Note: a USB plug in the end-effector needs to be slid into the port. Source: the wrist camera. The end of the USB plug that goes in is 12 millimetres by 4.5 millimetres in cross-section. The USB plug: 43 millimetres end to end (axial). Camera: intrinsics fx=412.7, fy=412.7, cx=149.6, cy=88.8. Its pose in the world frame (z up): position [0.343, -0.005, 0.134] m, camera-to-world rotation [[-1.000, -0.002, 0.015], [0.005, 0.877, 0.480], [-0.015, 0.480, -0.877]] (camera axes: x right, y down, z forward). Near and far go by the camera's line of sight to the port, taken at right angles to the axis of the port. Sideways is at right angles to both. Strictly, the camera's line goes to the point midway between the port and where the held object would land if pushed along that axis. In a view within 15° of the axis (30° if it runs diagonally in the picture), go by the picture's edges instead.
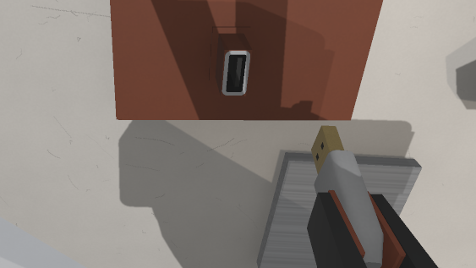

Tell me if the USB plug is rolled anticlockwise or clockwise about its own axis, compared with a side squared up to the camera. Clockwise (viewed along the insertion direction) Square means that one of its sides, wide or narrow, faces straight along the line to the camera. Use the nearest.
Clockwise
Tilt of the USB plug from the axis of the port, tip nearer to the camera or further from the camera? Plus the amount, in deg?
10 deg nearer
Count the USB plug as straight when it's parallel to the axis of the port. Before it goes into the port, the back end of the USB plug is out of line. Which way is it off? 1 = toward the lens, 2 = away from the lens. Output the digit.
2
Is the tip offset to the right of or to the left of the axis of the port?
Right
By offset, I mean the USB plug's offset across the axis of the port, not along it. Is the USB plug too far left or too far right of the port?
right
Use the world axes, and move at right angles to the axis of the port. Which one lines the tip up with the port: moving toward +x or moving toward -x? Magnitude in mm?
29 mm +x
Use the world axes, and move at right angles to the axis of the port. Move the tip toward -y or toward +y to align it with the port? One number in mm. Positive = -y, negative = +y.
21
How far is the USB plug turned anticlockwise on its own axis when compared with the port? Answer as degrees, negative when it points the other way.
-2
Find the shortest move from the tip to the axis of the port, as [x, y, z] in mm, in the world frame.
[29.1, -21.4, 0.0]
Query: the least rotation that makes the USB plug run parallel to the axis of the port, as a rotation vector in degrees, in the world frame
[13, -4, 0]
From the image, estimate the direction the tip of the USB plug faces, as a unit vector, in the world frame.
[-0.06, -0.23, -0.97]
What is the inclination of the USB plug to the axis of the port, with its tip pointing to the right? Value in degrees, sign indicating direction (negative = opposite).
10
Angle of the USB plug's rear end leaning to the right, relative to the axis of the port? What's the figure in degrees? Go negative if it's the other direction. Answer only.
-10
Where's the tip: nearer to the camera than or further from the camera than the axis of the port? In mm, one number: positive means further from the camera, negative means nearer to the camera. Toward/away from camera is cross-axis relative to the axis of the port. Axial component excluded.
33
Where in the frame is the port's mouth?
(235, 73)
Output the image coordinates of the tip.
(322, 138)
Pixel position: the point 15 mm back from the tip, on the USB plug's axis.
(335, 177)
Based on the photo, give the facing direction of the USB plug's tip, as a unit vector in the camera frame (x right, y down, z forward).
[0.08, -0.67, 0.74]
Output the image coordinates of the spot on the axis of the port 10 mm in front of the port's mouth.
(241, 89)
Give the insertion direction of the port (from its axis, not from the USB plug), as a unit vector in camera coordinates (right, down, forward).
[0.01, -0.48, 0.88]
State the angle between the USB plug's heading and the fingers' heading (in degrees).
12
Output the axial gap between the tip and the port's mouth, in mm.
3
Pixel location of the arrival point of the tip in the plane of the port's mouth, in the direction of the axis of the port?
(320, 133)
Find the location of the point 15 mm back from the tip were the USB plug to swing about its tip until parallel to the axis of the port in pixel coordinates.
(341, 168)
